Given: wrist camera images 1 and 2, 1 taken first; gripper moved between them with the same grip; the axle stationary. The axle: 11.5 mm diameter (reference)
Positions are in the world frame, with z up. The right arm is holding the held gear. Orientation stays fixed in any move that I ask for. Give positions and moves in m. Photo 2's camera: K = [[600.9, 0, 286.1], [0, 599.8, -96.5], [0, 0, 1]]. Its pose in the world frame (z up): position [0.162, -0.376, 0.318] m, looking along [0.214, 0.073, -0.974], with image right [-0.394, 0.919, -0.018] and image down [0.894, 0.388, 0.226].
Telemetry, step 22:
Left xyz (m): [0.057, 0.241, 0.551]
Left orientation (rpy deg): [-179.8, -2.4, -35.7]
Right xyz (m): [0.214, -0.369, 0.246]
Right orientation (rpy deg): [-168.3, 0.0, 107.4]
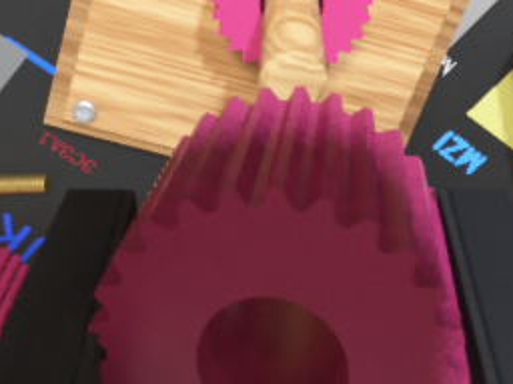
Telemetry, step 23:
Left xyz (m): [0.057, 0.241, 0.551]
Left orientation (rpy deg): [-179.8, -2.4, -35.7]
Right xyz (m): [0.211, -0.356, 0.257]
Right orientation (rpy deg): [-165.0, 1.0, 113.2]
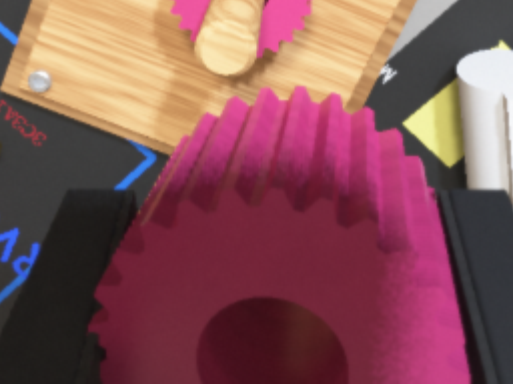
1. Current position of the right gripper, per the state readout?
[0.211, -0.356, 0.257]

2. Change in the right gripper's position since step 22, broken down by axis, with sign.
[-0.003, 0.013, 0.011]
